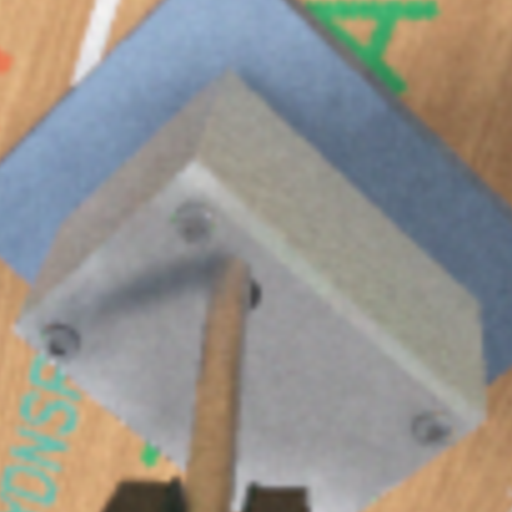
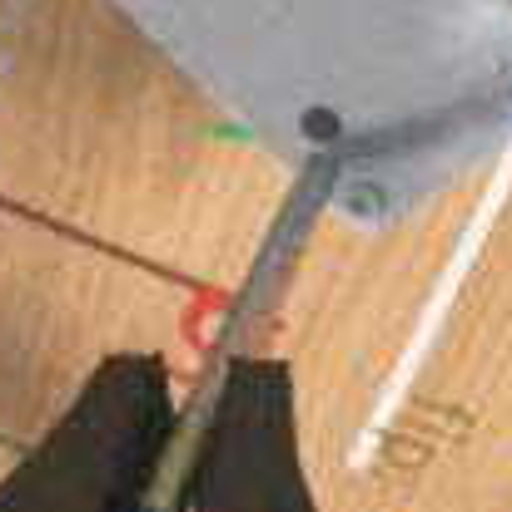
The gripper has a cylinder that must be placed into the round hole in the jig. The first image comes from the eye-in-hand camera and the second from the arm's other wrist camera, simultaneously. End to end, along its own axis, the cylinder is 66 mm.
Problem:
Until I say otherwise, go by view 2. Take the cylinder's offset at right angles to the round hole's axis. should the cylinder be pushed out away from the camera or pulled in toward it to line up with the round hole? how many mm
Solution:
pulled in toward the camera, 4.6 mm
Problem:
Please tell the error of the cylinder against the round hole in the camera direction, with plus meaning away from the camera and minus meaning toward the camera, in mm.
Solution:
+4.6 mm
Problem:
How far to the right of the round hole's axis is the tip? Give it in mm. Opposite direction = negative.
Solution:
1.9
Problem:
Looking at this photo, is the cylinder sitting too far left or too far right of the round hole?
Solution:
It's sitting too far right.
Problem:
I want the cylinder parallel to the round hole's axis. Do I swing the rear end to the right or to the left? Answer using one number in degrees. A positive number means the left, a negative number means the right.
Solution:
-3.6
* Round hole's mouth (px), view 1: [240, 293]
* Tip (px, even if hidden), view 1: [231, 272]
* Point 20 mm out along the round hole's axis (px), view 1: [221, 380]
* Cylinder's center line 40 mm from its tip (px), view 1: [211, 468]
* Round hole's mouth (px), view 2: [320, 124]
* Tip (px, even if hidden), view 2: [321, 168]
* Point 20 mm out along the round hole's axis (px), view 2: [291, 206]
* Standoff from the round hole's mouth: 2.9 mm
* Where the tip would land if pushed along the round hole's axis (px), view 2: [325, 156]
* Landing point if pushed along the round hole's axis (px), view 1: [234, 261]
